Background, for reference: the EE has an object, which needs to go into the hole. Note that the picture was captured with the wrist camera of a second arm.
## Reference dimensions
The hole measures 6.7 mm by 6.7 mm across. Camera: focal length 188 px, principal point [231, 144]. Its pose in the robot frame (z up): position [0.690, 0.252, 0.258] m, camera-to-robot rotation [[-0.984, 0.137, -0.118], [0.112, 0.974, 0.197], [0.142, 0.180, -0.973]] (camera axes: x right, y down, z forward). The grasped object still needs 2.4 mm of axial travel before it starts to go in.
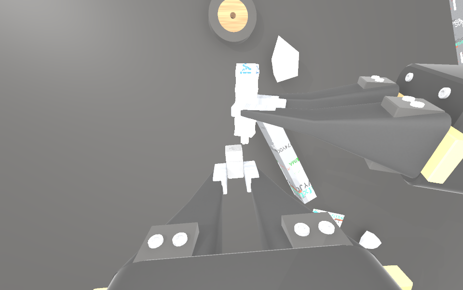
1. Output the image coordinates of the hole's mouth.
[233, 148]

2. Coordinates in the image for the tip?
[244, 143]

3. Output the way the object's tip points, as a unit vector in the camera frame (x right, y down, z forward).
[-0.02, 0.93, 0.36]

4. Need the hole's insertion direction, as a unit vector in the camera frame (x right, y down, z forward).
[0.08, 0.92, 0.39]

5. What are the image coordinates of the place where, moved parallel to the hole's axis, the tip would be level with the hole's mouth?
[244, 145]

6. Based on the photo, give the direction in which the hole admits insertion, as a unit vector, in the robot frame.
[0.00, 0.98, -0.20]

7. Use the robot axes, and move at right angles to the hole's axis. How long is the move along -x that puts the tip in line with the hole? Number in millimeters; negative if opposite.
-9

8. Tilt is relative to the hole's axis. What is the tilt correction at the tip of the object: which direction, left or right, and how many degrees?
Right, 5.5°

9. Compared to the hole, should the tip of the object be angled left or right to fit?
Right.

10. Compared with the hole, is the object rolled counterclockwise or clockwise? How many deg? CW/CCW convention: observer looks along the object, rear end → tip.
Can't tell exactly from this view: probably between 40.0° clockwise and 22.0° counterclockwise. I'd look again from closer, or from another side.

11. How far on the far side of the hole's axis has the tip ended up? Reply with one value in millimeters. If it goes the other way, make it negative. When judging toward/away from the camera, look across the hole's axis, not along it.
+3

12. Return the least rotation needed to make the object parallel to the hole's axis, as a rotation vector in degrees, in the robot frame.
[-1, 1, 6]

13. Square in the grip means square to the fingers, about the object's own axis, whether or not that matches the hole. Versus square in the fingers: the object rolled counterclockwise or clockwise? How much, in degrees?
Hard to tell from this view: somewhere between 25.0° clockwise and 36.0° counterclockwise. A closer look or another angle would help.

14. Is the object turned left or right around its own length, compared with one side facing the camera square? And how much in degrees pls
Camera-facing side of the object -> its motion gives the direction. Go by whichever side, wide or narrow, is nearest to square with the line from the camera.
Can't tell exactly from this view: probably between 46.0° left and 16.0° right. A closer look or another angle would help.

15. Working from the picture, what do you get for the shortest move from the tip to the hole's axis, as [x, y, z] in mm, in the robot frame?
[9.2, 0.2, 0.9]
